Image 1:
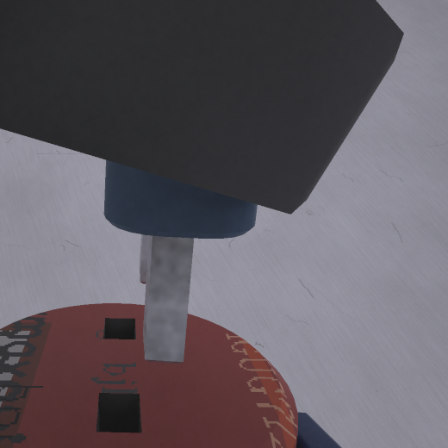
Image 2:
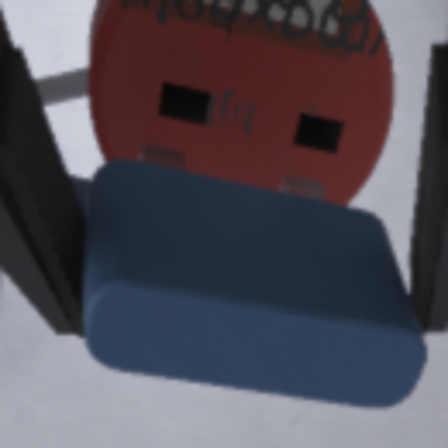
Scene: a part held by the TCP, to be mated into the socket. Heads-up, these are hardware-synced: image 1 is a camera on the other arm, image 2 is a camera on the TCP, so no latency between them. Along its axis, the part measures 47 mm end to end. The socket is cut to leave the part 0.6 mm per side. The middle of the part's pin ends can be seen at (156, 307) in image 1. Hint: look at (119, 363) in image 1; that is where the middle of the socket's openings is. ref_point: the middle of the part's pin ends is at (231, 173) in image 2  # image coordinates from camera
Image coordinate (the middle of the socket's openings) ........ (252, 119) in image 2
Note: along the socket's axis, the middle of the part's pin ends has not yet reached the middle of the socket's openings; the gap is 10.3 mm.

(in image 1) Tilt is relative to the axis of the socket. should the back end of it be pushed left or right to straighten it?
left

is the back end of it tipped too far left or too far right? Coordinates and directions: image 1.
right

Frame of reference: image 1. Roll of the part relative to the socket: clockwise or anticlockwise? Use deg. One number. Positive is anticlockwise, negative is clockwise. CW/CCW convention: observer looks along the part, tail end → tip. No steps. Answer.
-0.9

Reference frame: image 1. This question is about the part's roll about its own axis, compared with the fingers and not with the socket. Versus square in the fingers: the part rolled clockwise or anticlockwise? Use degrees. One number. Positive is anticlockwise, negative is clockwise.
-17.3

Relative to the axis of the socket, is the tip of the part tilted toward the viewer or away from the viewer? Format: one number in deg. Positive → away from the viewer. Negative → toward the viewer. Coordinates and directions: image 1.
-0.2

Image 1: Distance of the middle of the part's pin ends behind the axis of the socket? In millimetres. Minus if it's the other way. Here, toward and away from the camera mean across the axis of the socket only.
-3.2

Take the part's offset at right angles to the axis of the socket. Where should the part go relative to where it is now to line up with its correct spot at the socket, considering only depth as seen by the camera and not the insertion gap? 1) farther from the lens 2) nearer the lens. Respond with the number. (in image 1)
1
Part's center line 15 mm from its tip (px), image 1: (163, 196)
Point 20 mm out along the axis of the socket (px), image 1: (120, 230)
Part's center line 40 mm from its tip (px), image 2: (257, 322)
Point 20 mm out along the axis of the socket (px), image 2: (266, 175)
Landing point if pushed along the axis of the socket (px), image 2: (226, 144)
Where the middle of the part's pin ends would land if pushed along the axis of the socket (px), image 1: (154, 377)

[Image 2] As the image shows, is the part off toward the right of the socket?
No

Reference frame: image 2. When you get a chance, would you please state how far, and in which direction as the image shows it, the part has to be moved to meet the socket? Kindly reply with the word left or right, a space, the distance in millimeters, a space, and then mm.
right 5.1 mm
